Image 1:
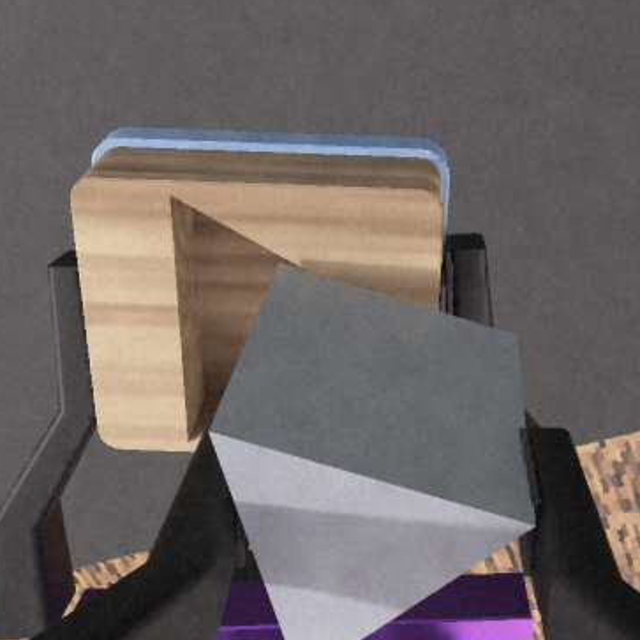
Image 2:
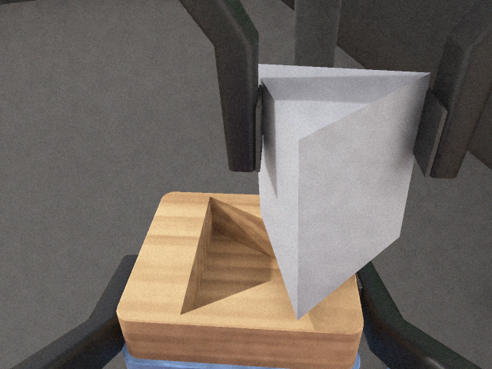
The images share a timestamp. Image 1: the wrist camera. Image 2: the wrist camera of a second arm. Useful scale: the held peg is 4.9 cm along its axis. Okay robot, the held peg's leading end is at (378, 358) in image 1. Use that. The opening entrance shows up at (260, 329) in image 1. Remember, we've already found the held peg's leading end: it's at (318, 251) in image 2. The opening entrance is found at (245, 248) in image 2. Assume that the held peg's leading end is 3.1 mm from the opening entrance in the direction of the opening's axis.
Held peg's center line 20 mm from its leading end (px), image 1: (368, 422)
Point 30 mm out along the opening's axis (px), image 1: (232, 427)
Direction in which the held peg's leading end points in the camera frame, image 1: [0.06, -0.42, 0.91]
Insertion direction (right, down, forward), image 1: [0.01, -0.42, 0.91]
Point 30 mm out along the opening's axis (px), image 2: (243, 163)
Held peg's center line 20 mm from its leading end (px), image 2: (320, 195)
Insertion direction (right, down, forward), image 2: [0.01, 0.82, 0.57]
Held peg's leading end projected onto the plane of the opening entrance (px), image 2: (317, 259)
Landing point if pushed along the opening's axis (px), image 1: (379, 348)

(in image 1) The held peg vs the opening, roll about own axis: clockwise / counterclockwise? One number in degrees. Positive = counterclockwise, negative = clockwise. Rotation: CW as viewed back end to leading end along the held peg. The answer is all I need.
15

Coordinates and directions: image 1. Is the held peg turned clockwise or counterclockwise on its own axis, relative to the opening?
Counterclockwise

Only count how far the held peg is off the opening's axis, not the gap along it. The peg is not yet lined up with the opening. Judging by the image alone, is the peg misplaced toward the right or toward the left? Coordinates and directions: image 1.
Toward the right

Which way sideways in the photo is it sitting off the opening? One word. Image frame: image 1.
right

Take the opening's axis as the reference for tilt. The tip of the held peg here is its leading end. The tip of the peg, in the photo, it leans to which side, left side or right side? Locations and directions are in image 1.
right

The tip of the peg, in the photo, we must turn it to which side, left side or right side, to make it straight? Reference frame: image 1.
left
